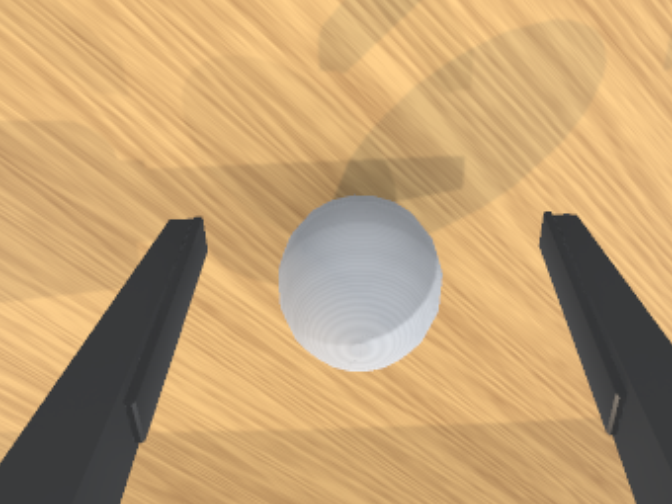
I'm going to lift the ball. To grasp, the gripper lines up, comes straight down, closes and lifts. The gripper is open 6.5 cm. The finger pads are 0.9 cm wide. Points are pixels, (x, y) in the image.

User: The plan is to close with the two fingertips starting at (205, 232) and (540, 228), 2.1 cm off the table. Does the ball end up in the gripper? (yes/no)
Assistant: no
